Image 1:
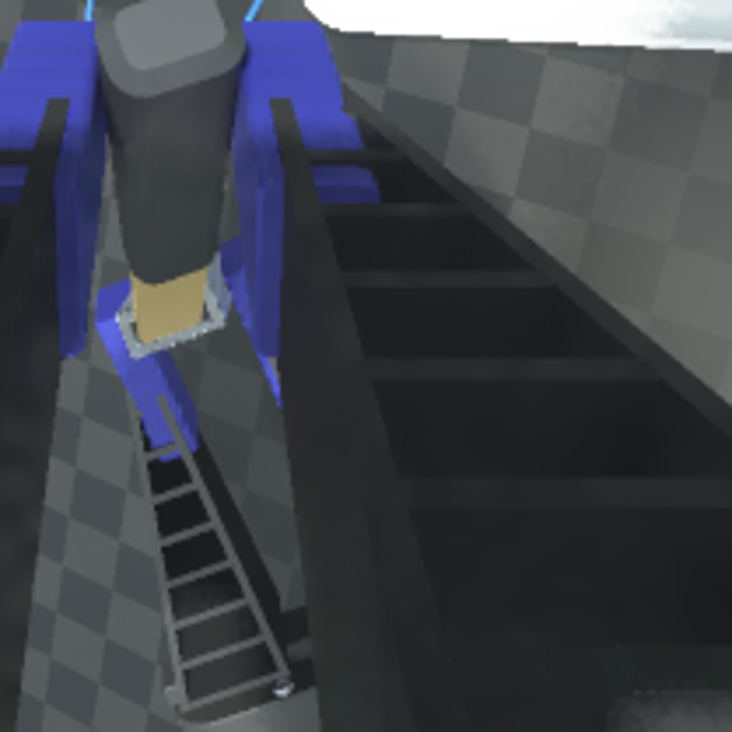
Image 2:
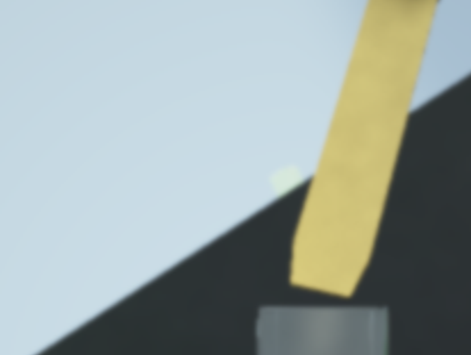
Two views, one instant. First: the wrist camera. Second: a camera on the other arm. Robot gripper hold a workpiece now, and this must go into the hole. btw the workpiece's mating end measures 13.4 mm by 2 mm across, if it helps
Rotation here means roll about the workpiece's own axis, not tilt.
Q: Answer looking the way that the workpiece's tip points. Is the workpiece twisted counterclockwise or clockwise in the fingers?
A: counterclockwise

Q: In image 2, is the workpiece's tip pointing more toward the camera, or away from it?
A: toward
